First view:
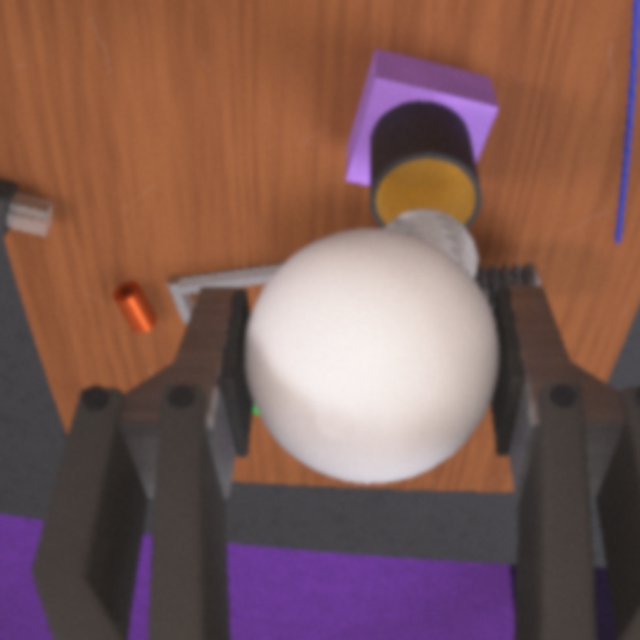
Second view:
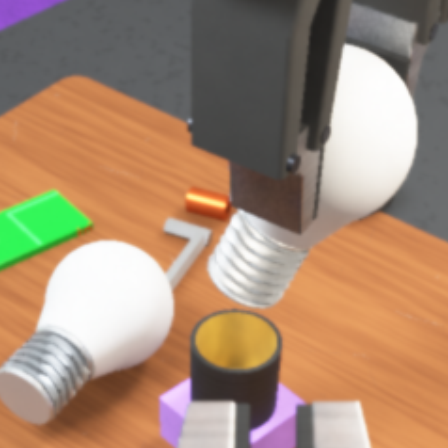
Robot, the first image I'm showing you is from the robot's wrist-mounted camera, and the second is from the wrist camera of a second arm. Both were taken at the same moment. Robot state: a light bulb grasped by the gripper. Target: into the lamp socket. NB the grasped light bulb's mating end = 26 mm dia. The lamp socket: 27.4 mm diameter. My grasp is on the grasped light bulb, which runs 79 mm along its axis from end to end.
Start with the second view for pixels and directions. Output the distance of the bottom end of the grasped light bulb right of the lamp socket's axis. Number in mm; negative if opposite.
1.3
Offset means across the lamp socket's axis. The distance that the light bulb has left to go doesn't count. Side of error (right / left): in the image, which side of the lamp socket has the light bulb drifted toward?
Right
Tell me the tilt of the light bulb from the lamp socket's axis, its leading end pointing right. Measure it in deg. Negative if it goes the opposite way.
-23.6
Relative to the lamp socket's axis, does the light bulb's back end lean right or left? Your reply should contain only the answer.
Right
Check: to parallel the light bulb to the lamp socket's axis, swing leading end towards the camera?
No
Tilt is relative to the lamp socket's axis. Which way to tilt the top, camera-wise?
Toward the camera.
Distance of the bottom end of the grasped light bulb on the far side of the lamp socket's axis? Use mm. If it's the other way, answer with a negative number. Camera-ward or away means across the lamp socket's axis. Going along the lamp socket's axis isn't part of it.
0.3
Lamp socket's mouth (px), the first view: (425, 200)
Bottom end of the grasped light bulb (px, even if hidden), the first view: (427, 255)
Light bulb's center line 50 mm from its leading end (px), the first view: (379, 342)
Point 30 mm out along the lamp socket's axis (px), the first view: (432, 271)
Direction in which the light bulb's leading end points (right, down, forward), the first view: [0.27, -0.45, 0.85]
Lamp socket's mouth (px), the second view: (236, 340)
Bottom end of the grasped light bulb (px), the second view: (243, 282)
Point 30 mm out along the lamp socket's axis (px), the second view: (239, 269)
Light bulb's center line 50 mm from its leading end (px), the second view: (320, 153)
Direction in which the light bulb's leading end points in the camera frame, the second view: [-0.44, 0.59, 0.67]
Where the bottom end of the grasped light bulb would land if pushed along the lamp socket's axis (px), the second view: (240, 339)
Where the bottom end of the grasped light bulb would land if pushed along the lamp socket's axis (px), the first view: (422, 197)
